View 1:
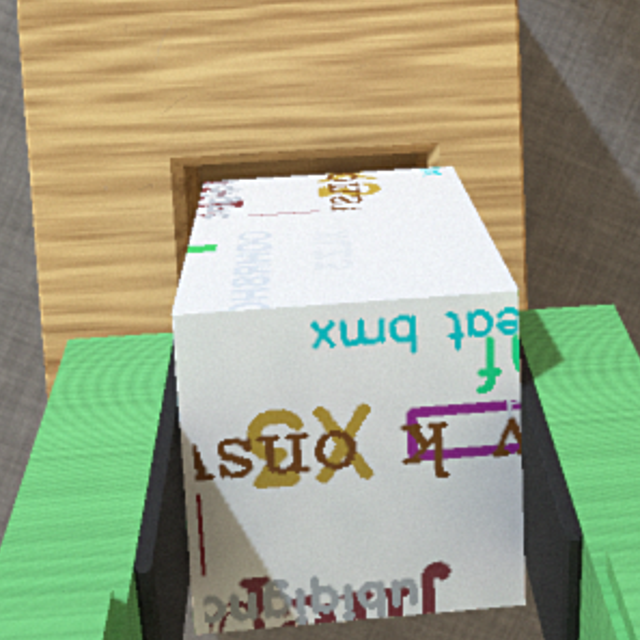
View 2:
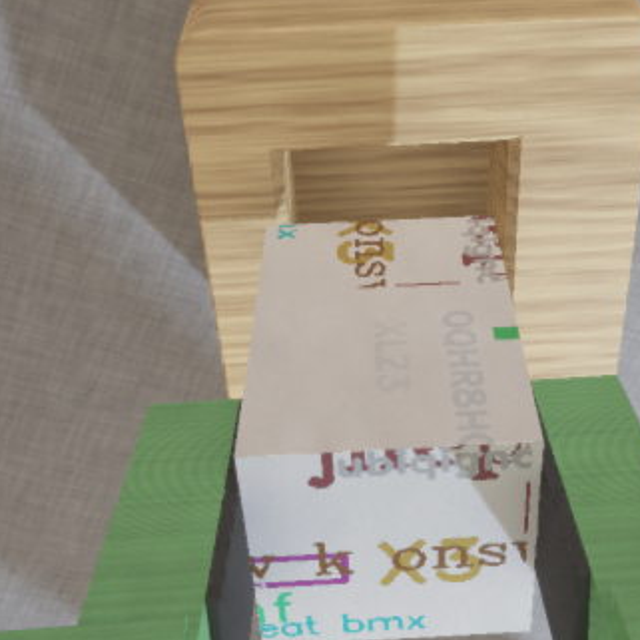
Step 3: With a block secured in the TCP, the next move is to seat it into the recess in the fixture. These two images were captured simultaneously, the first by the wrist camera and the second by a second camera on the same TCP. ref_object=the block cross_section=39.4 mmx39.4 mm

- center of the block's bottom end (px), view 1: [335, 292]
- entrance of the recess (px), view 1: [312, 281]
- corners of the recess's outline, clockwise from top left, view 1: [182, 168], [428, 154], [438, 390], [197, 406]
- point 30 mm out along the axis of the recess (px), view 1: [313, 351]
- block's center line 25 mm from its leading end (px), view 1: [343, 363]
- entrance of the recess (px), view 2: [398, 242]
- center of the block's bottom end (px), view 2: [383, 308]
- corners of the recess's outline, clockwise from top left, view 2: [280, 157], [510, 145], [503, 317], [298, 330]
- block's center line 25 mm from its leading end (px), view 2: [387, 410]
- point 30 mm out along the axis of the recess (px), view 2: [409, 352]
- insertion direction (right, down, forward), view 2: [-0.07, -0.51, 0.86]
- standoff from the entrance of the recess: 15.1 mm
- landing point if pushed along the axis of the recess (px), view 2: [380, 256]
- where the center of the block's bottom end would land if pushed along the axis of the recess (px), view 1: [333, 262]

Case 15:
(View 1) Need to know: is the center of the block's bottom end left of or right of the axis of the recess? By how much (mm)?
3.7 mm right

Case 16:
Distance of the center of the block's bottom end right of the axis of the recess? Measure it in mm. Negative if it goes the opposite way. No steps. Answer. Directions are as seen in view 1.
3.7

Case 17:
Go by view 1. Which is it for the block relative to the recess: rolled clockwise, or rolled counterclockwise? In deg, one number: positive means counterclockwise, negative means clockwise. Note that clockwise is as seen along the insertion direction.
0

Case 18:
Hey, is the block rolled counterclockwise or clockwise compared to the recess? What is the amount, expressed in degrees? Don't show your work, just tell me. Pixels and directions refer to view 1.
0°

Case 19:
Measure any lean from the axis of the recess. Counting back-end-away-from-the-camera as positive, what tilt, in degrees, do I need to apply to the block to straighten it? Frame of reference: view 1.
-2 degrees

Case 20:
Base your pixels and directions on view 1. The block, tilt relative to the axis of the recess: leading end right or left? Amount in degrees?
1° left

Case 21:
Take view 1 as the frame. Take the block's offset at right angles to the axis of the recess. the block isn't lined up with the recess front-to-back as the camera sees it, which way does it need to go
back, away from the camera

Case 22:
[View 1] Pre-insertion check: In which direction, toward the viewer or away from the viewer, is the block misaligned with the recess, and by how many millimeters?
Toward the viewer, 3.3 mm

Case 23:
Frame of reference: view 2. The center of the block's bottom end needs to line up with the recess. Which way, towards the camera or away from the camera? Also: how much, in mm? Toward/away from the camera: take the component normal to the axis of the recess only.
3.1 mm towards

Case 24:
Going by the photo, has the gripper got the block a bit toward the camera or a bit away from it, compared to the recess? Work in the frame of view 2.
A bit away from the camera, 3.1 mm.
